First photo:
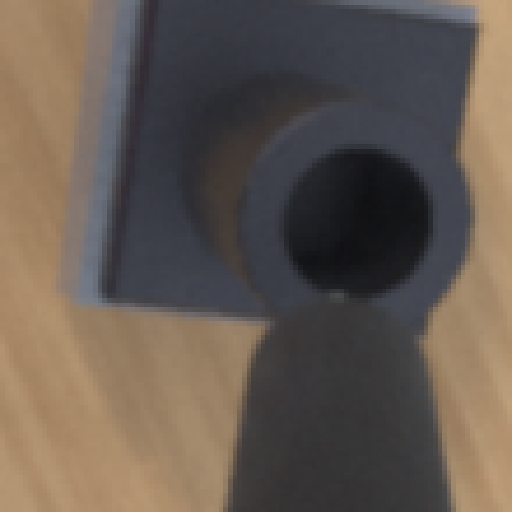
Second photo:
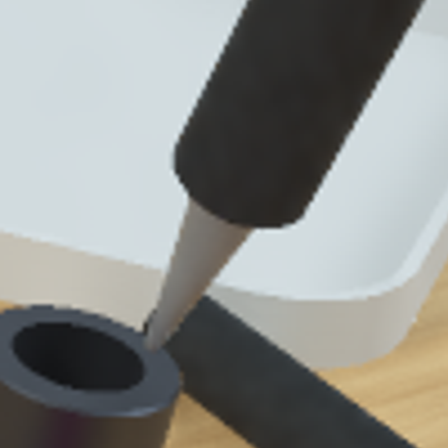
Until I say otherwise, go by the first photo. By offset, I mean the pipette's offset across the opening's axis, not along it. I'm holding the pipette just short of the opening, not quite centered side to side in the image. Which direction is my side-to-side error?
Leftward.
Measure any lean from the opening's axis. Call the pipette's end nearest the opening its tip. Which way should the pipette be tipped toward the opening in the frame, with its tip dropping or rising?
dropping
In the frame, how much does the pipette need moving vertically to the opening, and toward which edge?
6.4 mm, toward the top edge
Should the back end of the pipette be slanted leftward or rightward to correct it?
It should be slanted rightward.
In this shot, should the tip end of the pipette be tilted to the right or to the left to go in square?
It should be tilted to the left.
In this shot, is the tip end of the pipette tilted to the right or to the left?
It's tilted to the right.
